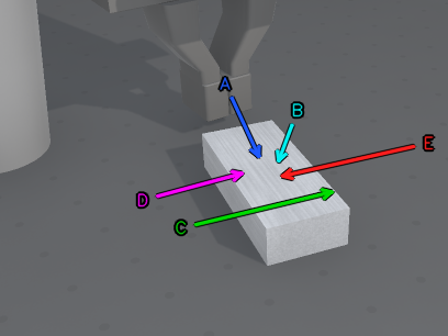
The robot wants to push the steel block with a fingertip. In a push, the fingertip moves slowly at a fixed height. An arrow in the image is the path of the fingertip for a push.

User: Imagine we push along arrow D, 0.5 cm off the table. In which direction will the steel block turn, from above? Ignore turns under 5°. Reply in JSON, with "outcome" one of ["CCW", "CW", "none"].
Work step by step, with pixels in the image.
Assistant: The push goes from (157, 196) to (241, 173).
In the image, it goes mostly right.
The center of mass is at (269, 185). Projected to the push's height, it's at (269, 191).
The push's line passes above the center of mass.
Pushing right, above the center of mass, turns it clockwise.
Answer: {"outcome": "CW"}
